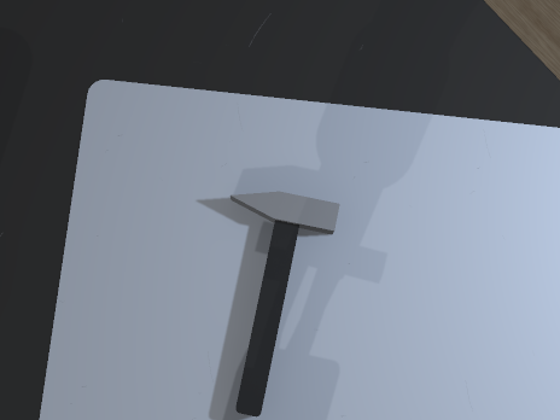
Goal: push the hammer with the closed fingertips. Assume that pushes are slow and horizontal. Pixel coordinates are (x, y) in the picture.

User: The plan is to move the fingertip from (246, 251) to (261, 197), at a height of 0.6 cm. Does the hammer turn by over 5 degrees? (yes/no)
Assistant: yes
